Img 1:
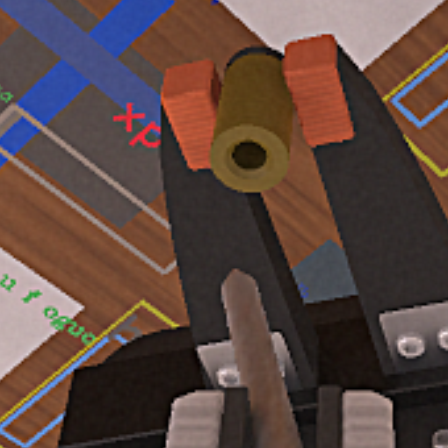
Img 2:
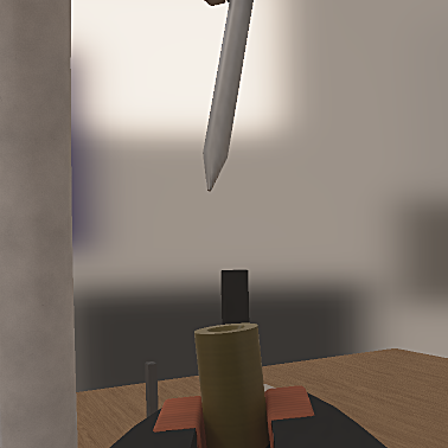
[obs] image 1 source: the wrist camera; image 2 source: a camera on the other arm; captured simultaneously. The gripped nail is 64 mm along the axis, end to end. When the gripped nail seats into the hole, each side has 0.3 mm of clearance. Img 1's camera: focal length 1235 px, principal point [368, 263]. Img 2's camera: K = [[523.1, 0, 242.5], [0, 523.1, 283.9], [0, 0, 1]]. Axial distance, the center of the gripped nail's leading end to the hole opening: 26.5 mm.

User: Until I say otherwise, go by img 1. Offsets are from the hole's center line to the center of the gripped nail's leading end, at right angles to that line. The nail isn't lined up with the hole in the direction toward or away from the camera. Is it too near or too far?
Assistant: Too far
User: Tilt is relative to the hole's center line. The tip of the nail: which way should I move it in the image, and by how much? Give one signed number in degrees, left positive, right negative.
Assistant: -7.6°
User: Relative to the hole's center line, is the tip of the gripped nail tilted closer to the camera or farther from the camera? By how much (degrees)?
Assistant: farther, 18.5°
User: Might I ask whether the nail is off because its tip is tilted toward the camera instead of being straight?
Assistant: No
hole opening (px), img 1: [249, 159]
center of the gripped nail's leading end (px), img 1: [234, 271]
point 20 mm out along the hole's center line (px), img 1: [238, 235]
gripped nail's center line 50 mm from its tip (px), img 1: [277, 444]
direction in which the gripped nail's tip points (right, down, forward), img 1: [-0.19, -0.35, 0.92]
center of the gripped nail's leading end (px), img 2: [209, 190]
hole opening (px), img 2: [225, 328]
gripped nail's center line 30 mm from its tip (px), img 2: [233, 48]
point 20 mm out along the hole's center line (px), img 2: [214, 225]
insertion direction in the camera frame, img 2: [0.10, 0.99, 0.05]
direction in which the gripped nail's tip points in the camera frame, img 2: [-0.15, 0.97, -0.18]
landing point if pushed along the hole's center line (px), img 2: [224, 329]
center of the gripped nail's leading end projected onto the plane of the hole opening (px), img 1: [249, 166]
